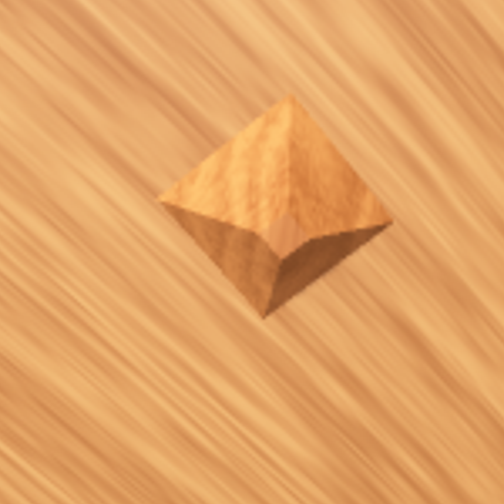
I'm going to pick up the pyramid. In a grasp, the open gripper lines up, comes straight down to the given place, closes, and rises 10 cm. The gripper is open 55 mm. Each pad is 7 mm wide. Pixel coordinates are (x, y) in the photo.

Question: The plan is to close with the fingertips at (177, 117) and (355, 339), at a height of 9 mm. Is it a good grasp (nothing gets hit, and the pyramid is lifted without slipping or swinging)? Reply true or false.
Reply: false
